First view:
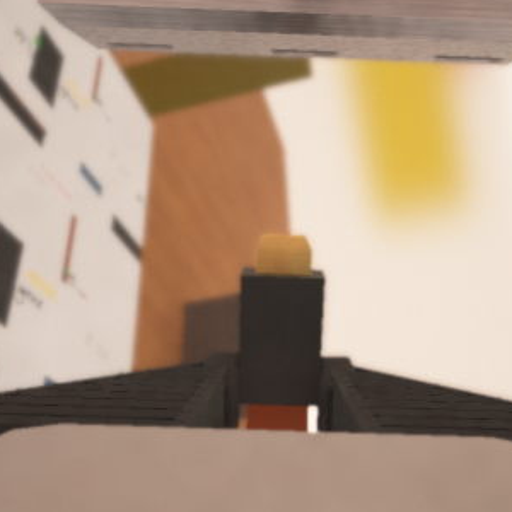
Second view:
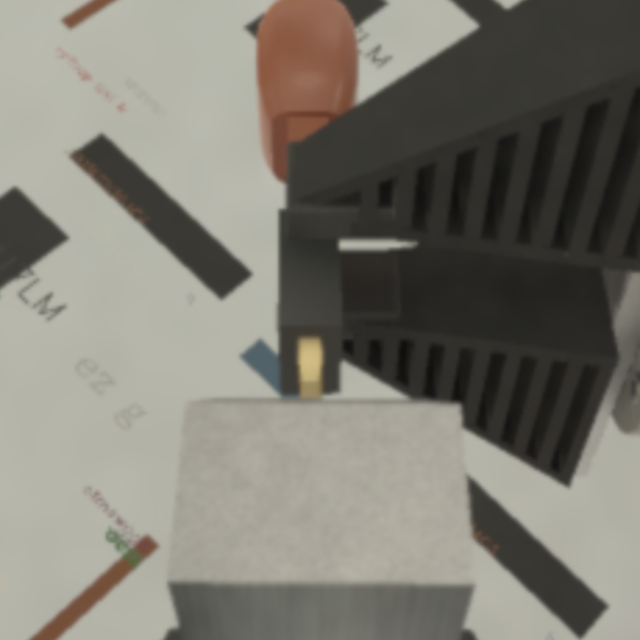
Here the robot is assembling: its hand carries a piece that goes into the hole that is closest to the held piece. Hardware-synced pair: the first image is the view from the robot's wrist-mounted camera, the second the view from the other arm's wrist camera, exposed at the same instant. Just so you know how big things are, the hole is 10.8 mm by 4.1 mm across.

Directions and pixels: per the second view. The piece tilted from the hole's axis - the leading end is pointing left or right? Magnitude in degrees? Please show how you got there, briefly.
Leading end at [310, 398]
50 mm back along its center line: [308, 151]
If it were straight, that would be at [314, 151]
The difference has a component of 6.5 px left
At about 6.31 px/mm, that's 6.5 / 6.31 = 1.0 mm
Its tail end leans asin(1.0 / 50) = 1° that way, so its leading end points right
So: right, 1°
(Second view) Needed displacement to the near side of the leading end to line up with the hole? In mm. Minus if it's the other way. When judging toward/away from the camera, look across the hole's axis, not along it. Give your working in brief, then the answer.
The second view: leading end at [310, 398], hole at [278, 591]
The first view: leading end at [284, 235], hole at [303, 53]
Let g be the gap along the axis, d the offset away from the second view's camera, and s the offset to the right in the second view
s ≈ 3.3 mm
In the second view it looks 25.3 mm out along the axis: 0.89 g - 0.46 d + 0.01 s = 25.3
In the first view it looks -2.1 mm across the axis (right is positive): -1.0 d - 0.01 s = -2.1
Solving: g = 29.5 mm, d = 2.1 mm
So: +2.1
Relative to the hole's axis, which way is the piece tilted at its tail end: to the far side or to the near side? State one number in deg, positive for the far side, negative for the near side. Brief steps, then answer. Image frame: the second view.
Leading end at [310, 398]
50 mm back along its center line: [308, 151]
If it were straight, that would be at [314, 151]
The difference has a component of 0.9 px to the far side
At about 5.28 px/mm, that's 0.9 / 5.28 = 0.2 mm
Its tail end leans asin(0.2 / 50) = 0° that way
So: 0
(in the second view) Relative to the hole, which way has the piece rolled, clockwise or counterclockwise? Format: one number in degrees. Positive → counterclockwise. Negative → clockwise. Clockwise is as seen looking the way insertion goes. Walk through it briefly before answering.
Across its leading end, its midline runs from [302, 398] to [318, 398]
Matched to the hole, that would run from [302, 398] to [318, 398]
So it's rolled about 0°
So: 0
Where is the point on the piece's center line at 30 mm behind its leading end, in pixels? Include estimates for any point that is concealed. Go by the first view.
[278, 402]
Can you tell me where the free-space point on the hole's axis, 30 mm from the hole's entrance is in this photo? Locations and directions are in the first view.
[296, 236]
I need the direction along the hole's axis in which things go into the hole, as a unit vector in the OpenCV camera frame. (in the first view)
[0.04, -0.98, -0.19]
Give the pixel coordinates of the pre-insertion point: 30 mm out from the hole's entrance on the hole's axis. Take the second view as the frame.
[285, 385]
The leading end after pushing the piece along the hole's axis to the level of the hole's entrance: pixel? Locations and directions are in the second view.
[307, 600]
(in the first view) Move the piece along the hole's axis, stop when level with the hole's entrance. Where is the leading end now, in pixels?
[291, 48]
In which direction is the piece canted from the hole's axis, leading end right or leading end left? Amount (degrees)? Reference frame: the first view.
0°
